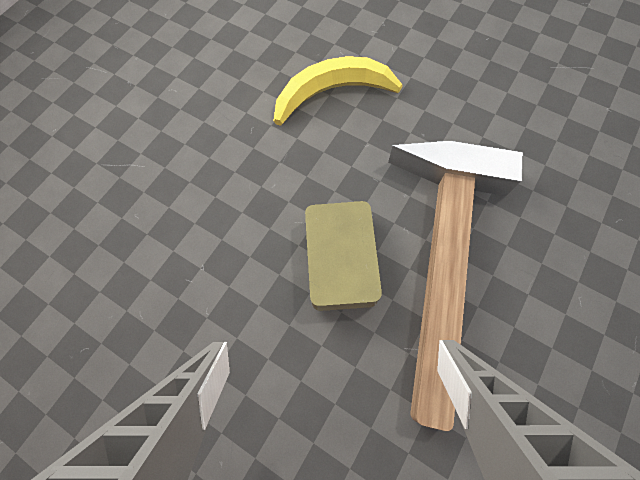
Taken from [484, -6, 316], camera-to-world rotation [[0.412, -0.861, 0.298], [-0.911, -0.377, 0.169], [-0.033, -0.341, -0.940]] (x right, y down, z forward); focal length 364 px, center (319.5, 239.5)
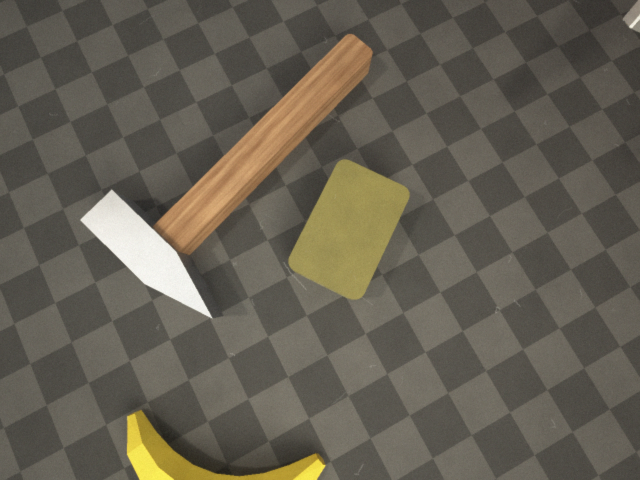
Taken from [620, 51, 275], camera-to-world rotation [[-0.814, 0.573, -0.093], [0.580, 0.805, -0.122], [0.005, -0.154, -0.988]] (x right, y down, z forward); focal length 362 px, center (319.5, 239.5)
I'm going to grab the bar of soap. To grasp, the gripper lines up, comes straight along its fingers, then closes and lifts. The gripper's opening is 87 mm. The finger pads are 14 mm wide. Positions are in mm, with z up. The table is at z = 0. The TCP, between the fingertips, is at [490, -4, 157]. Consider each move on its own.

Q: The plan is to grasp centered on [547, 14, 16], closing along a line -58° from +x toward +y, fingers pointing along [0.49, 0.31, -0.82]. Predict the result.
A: It's held firmly, and lifts cleanly.

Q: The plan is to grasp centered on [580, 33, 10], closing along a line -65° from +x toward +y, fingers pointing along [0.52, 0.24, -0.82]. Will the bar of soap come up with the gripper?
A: Yes

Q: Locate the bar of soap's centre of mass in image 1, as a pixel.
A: [341, 255]

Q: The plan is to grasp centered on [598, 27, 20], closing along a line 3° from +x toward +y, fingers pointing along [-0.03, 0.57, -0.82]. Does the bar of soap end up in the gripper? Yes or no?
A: No

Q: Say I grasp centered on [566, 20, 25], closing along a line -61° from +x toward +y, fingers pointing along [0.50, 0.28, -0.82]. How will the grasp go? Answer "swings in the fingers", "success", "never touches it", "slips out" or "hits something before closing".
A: success

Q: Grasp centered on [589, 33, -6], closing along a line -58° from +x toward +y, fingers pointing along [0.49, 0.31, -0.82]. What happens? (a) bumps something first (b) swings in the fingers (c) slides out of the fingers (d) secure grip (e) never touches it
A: a

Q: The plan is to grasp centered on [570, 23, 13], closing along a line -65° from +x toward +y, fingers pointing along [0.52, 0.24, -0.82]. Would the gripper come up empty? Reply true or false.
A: false
